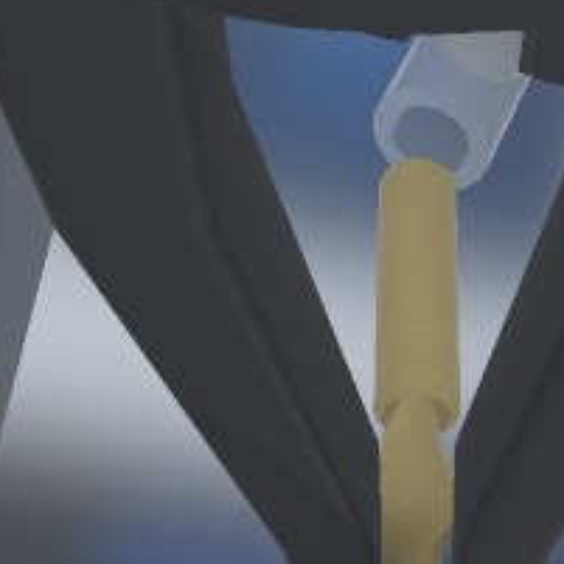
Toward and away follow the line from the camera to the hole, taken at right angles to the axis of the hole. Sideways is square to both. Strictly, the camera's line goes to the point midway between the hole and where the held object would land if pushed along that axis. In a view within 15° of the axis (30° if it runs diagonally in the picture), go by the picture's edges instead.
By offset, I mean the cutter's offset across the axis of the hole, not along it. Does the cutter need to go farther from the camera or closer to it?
Closer to the camera, by 1.4 mm.
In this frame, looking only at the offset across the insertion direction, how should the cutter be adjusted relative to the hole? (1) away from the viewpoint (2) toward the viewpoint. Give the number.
2
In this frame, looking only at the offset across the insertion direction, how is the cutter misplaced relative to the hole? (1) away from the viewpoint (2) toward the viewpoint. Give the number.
1
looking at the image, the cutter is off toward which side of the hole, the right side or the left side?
the right side
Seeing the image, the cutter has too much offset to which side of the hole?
The right
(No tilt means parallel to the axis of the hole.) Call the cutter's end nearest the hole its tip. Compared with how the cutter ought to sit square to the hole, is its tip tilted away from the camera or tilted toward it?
Away from the camera
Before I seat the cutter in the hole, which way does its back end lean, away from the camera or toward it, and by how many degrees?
Toward the camera, by 8.5 degrees.
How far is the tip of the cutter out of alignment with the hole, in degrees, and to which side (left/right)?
18.2 degrees, left
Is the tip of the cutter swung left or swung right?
It's swung left.
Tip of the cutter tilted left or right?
Left
